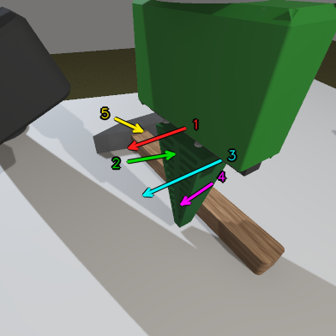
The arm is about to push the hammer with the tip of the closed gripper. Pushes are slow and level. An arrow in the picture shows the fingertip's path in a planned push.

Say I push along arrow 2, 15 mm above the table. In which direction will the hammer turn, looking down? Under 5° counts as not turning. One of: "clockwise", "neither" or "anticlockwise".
anticlockwise
